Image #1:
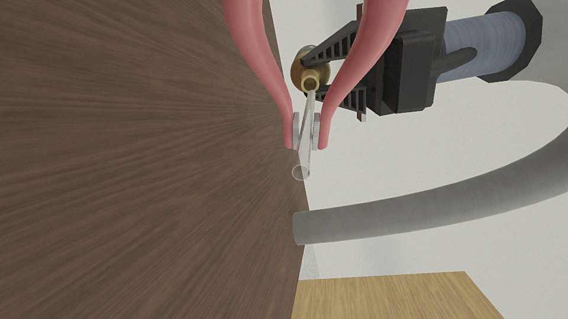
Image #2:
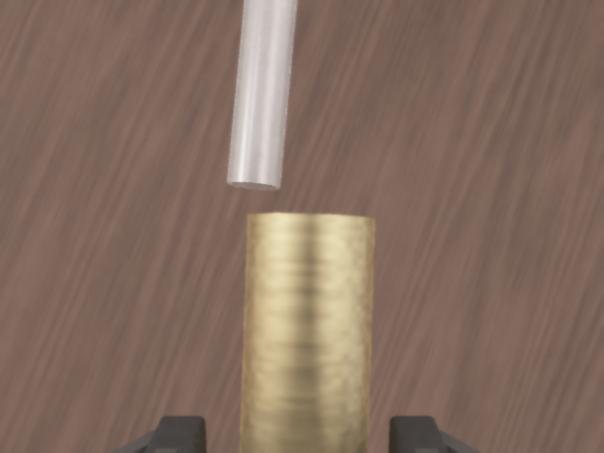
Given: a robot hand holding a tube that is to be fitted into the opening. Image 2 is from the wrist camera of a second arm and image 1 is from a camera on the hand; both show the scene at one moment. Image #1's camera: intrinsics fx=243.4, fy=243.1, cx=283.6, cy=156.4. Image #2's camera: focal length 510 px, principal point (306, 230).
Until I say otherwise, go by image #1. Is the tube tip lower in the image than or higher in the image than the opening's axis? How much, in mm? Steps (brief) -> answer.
Leading end at (311, 93), opening at (310, 84)
Gap along the axis ≈ 3.5 mm
Pushed straight in, it lands at (311, 92)
Its miss has a component of 8.1 px toward the bottom of the picture
Scale that way ≈ 1.2 px/mm
Offset = 8.1 / 1.2 = 6.8 mm
Answer: 6.8 mm lower
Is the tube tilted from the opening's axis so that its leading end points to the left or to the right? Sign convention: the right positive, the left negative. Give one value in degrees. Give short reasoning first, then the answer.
Leading end at (311, 93)
50 mm back along its center line: (309, 108)
If it were straight, that would be at (311, 112)
The difference has a component of 2.5 px to the left
At about 1.53 px/mm, that's 2.5 / 1.53 = 1.6 mm
Its tail end leans asin(1.6 / 50) = 2° that way, so its leading end points to the right
Answer: 2
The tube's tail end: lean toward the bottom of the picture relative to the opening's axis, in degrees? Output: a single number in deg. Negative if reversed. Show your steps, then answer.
Leading end at (311, 93)
50 mm back along its center line: (309, 108)
If it were straight, that would be at (311, 112)
The difference has a component of 3.7 px toward the top of the picture
At about 1.48 px/mm, that's 3.7 / 1.48 = 2.5 mm
Its tail end leans asin(2.5 / 50) = 3° that way, so its leading end points toward the bottom of the picture
Answer: -3
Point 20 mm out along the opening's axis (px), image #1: (309, 90)
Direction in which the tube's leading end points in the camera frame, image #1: [0.13, -0.43, 0.89]
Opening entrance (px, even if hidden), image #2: (311, 217)
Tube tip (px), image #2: (253, 185)
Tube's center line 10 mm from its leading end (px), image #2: (261, 103)
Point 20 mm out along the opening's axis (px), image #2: (316, 52)
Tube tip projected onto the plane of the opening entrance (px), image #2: (252, 215)
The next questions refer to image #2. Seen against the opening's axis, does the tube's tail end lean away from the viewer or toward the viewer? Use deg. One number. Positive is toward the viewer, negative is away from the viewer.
-1
